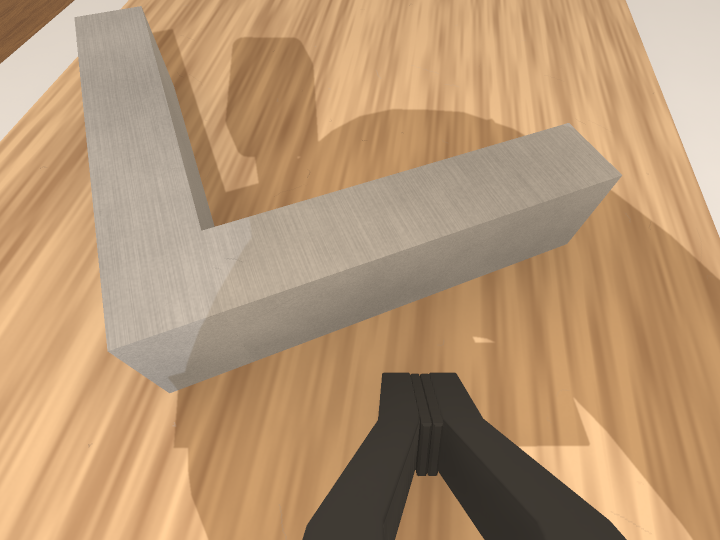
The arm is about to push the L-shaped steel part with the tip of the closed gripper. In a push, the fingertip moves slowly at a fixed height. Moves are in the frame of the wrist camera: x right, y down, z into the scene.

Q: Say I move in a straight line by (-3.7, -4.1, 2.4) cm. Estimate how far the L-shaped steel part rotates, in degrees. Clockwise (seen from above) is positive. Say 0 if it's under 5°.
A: 0

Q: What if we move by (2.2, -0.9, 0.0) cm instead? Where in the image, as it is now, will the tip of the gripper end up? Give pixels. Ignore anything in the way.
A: (503, 363)

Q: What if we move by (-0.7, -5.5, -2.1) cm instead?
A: (397, 159)
